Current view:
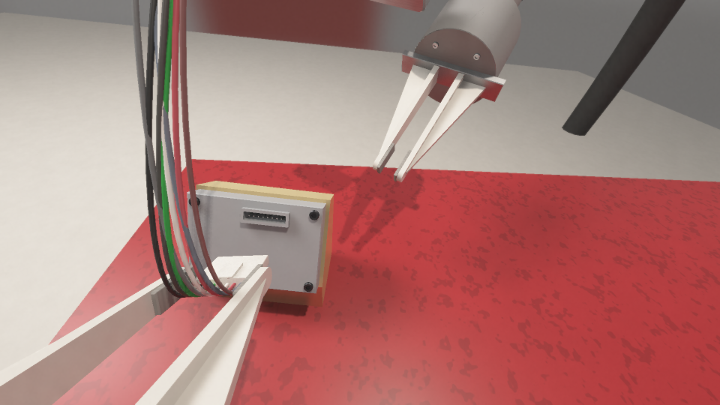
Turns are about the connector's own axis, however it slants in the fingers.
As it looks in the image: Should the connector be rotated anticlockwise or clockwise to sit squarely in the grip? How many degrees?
0°
